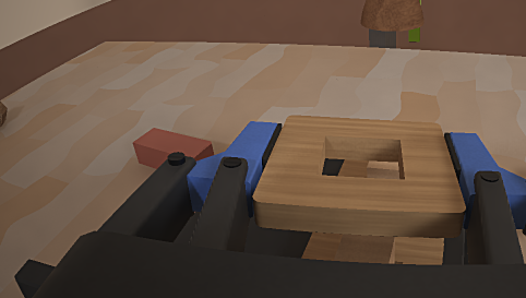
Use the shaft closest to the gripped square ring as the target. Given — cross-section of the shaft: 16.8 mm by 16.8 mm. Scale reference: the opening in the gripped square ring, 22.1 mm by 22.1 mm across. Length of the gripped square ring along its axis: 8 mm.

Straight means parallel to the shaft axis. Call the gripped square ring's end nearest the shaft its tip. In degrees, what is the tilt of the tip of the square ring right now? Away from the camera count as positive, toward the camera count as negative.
-3.9°
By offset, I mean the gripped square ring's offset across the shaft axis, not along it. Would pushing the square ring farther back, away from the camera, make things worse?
Yes
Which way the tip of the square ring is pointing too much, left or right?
It points too much to the left.
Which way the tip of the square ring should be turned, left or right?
It should be turned to the right.
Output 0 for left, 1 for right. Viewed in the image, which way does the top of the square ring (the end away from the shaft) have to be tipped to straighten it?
0
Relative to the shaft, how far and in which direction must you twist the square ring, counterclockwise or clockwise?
Twist it 10.4° clockwise.
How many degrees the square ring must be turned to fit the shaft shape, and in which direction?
10.4° clockwise
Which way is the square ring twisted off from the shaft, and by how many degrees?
Counterclockwise, 10.4°
